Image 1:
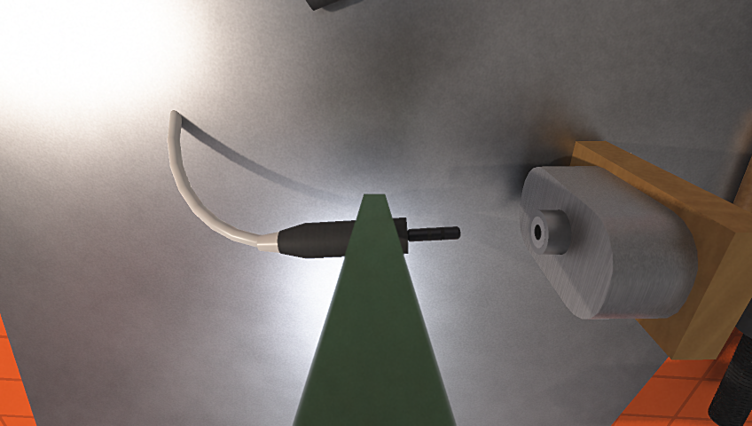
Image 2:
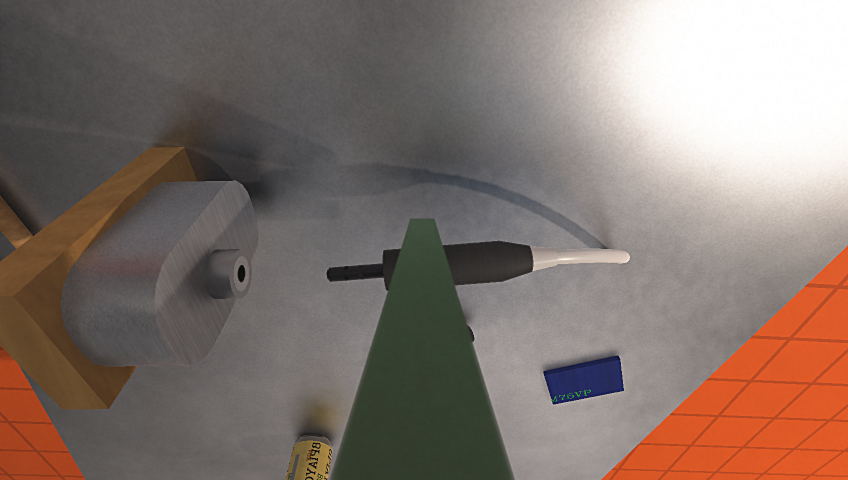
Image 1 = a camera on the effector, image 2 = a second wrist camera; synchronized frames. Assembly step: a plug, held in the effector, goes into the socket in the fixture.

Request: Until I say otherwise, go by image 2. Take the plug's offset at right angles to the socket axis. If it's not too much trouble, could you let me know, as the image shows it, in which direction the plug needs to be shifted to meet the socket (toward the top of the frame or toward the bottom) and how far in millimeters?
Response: Toward the top of the frame, 0.6 mm
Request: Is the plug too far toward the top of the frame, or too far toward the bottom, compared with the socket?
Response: Too far toward the bottom
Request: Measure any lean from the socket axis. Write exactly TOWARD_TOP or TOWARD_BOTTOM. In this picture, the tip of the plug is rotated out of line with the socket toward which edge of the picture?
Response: TOWARD_BOTTOM
